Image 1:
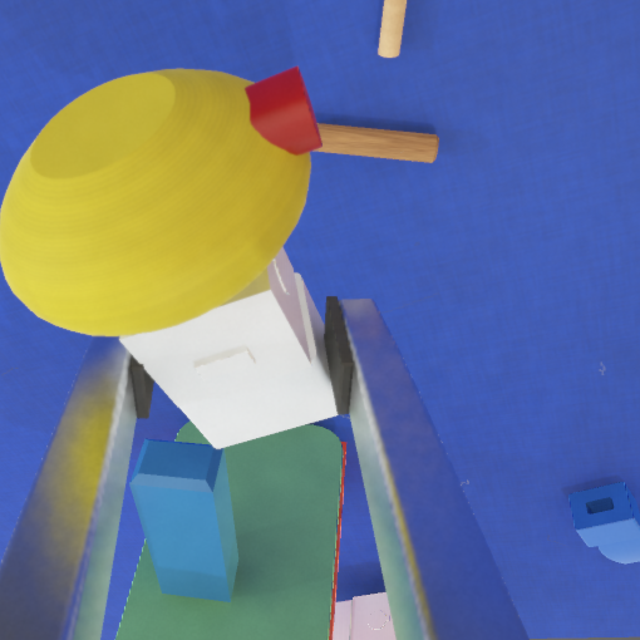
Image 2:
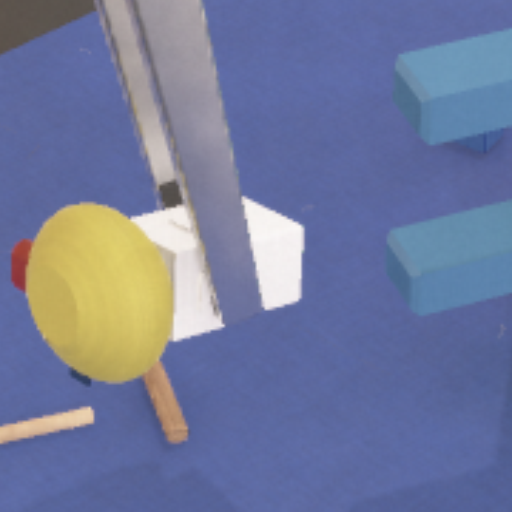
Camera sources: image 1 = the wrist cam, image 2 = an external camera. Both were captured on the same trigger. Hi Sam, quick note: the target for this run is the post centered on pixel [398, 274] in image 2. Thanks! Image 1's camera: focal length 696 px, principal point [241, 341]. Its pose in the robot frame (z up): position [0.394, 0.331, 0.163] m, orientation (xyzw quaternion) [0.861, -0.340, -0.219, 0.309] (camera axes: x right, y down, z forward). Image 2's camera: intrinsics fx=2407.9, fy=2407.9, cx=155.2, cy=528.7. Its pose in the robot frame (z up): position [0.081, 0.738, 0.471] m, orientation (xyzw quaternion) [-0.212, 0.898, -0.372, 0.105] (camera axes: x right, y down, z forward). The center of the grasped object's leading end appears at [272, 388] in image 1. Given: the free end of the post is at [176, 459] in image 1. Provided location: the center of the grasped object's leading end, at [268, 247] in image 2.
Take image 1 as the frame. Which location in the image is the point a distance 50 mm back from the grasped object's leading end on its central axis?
[170, 230]

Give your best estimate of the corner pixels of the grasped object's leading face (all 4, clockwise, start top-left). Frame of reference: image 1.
[207, 366], [327, 328], [346, 413], [213, 451]

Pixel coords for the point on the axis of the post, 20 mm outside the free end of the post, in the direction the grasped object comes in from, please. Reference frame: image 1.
[165, 406]

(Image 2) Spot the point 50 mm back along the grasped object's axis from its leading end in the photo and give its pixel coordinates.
[121, 287]

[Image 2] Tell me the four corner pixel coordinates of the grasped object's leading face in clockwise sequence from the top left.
[237, 193], [304, 225], [300, 302], [234, 269]

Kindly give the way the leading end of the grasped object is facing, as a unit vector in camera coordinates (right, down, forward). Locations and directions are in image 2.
[0.80, -0.27, 0.53]

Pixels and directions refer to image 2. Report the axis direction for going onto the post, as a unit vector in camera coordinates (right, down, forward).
[0.94, -0.25, 0.22]

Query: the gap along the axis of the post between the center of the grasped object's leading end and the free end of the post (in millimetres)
28 mm

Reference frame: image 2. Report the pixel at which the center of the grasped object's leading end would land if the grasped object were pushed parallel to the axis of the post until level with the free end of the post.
[362, 224]

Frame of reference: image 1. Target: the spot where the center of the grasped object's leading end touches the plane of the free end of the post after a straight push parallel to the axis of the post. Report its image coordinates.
[276, 466]

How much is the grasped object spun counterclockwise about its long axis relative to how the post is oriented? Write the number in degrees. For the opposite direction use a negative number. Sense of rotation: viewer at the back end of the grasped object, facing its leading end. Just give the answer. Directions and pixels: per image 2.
+12.9

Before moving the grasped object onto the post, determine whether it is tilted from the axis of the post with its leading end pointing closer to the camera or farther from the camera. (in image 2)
farther

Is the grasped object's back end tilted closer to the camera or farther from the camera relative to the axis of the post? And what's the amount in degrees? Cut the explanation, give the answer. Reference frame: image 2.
closer, 19.9°

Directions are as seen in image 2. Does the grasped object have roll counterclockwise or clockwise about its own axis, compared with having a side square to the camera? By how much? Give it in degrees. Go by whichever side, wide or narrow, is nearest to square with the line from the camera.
clockwise, 27.6°

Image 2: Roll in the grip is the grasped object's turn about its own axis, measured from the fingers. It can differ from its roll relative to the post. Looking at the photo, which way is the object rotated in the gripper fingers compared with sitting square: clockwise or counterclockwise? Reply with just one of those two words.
counterclockwise

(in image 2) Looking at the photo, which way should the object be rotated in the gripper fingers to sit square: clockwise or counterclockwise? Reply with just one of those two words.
clockwise

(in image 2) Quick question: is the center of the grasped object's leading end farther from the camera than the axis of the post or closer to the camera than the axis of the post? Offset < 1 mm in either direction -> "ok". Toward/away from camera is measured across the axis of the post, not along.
farther

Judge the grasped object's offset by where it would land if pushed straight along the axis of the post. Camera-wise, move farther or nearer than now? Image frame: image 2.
Nearer

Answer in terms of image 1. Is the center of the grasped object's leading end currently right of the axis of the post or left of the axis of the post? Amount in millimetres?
right, 24 mm

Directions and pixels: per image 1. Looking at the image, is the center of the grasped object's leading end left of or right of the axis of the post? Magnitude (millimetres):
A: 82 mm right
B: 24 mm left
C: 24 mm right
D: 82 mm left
C
